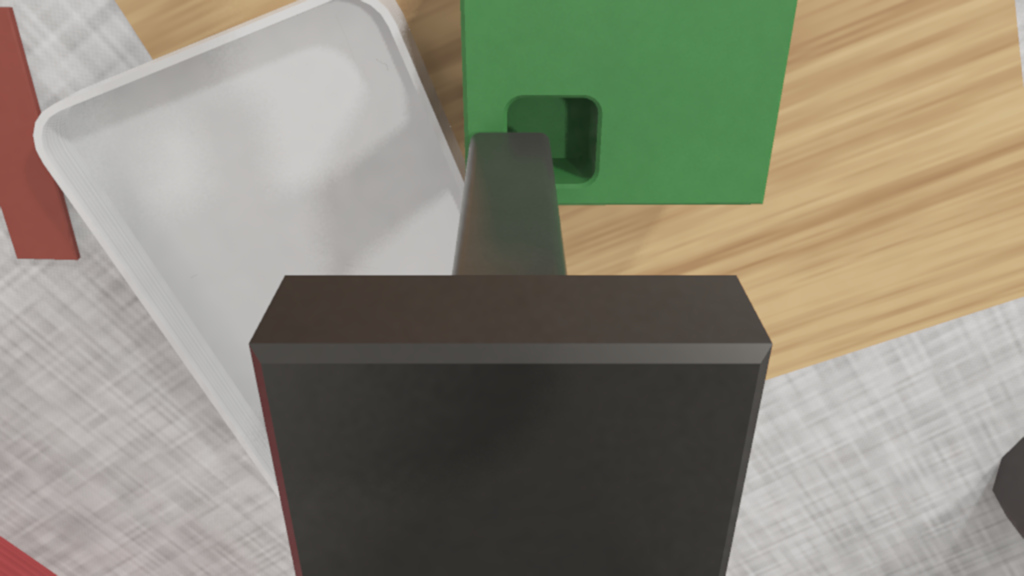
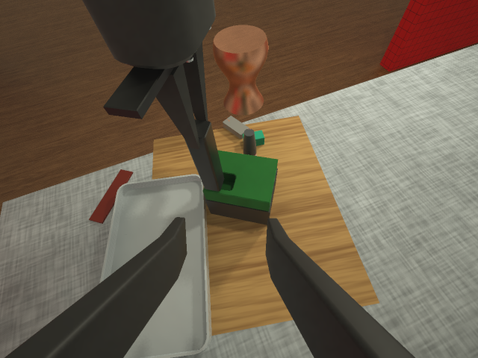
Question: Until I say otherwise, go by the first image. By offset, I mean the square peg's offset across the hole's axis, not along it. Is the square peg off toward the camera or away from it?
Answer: away

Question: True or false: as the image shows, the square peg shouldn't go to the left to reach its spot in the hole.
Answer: True

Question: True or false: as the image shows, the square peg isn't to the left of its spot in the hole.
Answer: False
